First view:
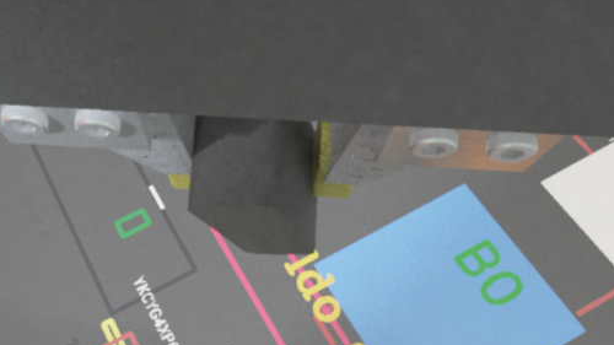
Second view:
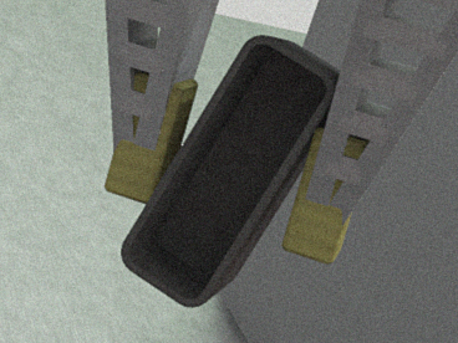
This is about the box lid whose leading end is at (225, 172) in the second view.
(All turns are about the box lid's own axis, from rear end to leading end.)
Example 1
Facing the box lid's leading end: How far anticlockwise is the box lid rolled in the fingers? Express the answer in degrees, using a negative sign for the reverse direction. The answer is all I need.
-15.0

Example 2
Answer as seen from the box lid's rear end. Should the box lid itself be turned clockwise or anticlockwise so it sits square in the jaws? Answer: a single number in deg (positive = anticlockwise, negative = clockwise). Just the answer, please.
-15.0
